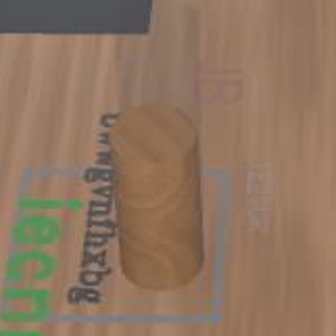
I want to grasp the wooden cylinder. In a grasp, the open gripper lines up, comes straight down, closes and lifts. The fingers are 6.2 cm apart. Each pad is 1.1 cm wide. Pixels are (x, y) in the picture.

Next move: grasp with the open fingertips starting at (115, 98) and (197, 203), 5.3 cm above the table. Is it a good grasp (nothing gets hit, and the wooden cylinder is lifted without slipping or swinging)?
Yes.
